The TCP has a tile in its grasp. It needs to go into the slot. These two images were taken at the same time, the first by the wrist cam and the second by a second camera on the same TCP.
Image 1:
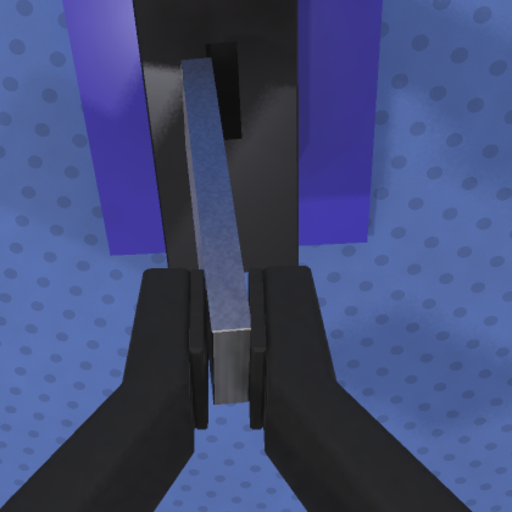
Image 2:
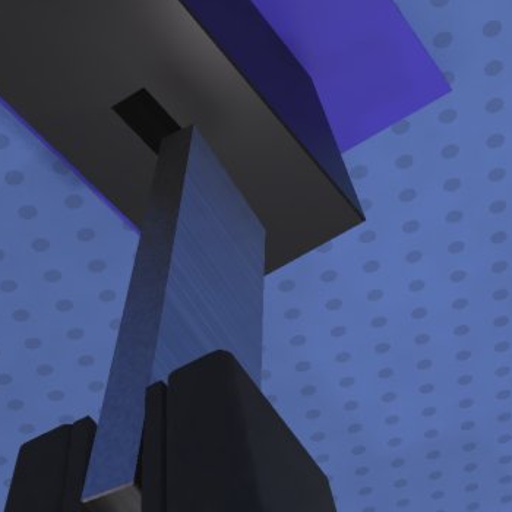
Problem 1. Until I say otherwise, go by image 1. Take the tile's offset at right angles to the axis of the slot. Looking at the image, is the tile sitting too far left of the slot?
Yes
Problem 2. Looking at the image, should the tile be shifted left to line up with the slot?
No
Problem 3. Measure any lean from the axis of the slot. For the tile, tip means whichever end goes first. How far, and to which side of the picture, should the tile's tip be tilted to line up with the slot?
6° to the right
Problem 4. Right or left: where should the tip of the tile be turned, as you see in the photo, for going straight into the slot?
right
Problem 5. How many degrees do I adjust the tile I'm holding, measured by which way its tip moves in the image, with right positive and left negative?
6°
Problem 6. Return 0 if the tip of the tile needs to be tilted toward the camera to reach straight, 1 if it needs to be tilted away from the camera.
1
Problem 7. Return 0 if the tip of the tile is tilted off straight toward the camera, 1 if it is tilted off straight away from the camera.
0
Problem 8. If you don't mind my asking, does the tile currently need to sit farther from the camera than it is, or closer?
farther
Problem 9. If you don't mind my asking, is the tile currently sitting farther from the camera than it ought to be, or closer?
closer
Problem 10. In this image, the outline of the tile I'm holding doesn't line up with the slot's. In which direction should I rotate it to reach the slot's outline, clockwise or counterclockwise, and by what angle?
Counterclockwise, 3°.
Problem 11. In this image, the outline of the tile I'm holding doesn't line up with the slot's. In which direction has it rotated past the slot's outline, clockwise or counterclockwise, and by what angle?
Clockwise, 3°.
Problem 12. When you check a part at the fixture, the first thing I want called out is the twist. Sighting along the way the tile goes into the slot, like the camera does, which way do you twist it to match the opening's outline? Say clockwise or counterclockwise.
counterclockwise
